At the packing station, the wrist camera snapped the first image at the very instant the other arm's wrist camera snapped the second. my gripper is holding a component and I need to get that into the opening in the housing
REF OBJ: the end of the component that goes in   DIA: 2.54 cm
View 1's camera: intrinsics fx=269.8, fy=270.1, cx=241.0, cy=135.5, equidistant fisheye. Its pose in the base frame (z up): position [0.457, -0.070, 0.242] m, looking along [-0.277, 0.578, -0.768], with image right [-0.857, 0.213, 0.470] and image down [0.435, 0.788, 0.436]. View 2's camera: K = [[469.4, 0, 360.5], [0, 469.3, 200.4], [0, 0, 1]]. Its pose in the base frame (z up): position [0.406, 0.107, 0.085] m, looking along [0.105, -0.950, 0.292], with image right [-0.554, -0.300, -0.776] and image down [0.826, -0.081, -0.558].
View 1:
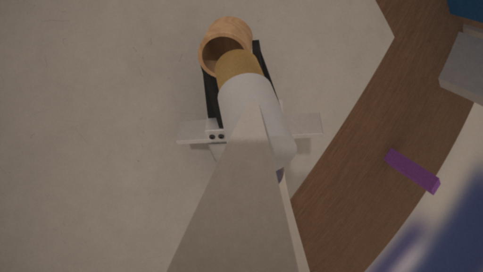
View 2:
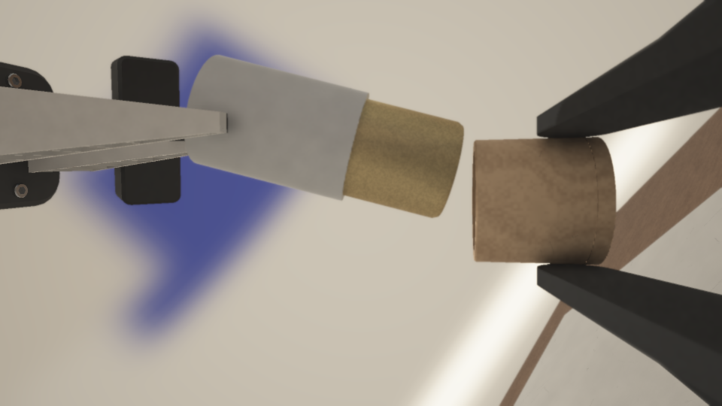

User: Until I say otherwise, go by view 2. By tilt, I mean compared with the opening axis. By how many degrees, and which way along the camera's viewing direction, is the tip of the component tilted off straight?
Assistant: 10° away from the camera
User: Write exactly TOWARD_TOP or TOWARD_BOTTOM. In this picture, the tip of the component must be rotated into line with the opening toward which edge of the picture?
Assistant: TOWARD_TOP
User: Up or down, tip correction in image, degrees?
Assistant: Up 15°
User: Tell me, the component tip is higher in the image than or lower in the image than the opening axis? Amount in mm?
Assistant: higher, 7.7 mm
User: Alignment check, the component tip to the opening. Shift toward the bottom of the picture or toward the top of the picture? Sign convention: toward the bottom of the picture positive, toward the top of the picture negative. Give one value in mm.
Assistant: +7.7
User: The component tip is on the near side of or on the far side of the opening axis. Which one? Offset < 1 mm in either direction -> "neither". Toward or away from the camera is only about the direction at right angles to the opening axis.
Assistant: near side
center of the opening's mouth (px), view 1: (223, 56)
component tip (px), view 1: (236, 66)
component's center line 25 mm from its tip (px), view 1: (245, 95)
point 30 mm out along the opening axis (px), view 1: (215, 83)
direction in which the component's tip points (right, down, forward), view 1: [-0.20, -0.76, 0.61]
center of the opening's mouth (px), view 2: (473, 200)
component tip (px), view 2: (449, 171)
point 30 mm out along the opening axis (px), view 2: (362, 200)
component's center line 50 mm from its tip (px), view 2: (261, 123)
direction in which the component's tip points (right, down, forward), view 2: [0.97, 0.25, -0.02]
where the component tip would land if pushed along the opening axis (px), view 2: (474, 171)
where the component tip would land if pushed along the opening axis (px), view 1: (237, 61)
